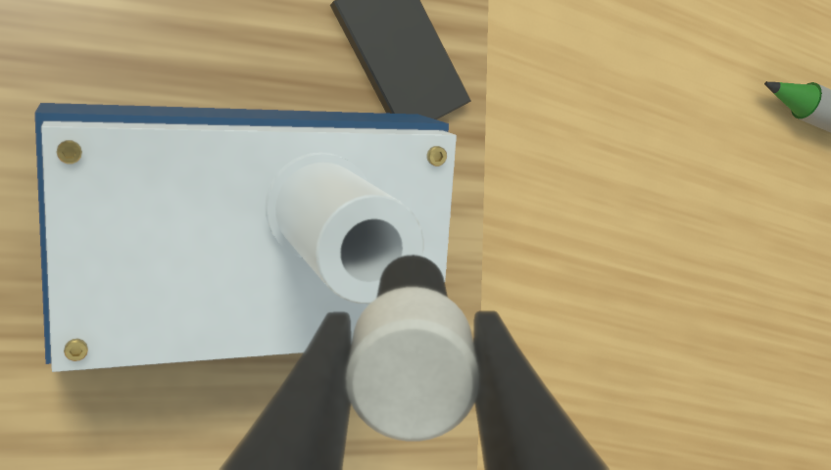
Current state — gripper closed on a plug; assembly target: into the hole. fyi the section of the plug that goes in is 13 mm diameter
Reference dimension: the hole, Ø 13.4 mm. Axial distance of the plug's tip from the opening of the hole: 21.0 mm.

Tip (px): (412, 286)
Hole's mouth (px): (371, 250)
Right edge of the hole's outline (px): (402, 247)
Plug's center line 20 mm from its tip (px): (412, 326)
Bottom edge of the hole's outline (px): (372, 281)
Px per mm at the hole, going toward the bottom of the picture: 4.7
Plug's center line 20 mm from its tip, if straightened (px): (455, 323)
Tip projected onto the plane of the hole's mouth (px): (376, 255)
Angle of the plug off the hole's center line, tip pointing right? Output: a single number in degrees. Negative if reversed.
20.4
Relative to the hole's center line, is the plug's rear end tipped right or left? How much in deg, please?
20.4 degrees left
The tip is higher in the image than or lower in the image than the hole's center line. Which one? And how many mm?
1 mm lower
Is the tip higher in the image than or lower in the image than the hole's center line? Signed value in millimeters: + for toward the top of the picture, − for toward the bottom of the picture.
-1
